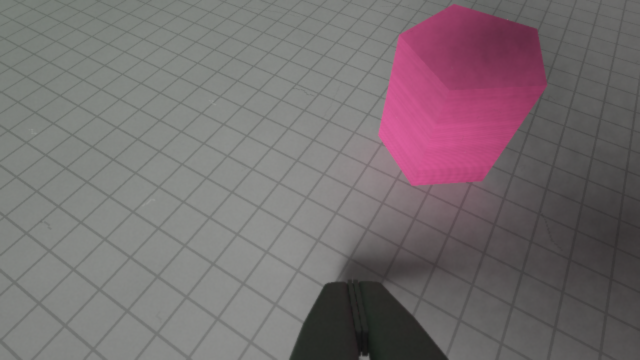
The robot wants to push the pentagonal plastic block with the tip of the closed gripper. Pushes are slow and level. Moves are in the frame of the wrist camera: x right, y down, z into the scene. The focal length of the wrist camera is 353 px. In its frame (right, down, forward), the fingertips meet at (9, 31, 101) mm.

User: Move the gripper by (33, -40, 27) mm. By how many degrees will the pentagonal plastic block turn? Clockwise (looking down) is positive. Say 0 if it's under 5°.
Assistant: 0

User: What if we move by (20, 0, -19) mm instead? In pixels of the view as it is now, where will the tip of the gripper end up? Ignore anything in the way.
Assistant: (447, 316)
